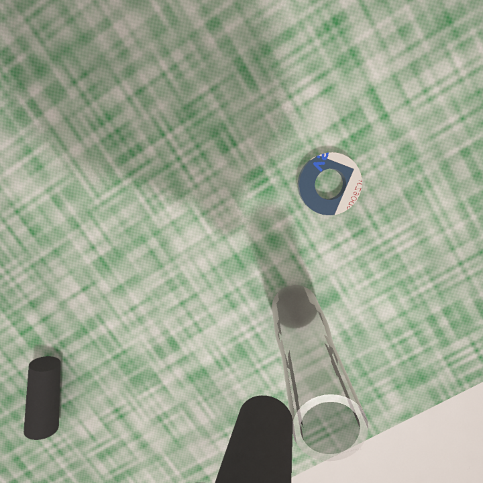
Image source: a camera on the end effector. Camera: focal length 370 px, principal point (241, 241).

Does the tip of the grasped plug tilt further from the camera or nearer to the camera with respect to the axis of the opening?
further

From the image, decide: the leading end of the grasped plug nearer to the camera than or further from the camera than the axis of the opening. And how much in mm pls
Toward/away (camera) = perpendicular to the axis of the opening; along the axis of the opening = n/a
nearer, 6 mm

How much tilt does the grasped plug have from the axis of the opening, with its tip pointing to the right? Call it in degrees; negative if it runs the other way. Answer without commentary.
8

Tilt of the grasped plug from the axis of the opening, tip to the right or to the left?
right
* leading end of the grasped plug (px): (265, 420)
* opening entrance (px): (330, 428)
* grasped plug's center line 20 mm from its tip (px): (255, 475)
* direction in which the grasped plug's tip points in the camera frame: [0.18, -0.18, 0.97]
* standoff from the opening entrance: 1 mm
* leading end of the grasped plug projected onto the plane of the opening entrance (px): (265, 417)
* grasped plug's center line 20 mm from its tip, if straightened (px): (267, 477)
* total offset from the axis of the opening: 19 mm
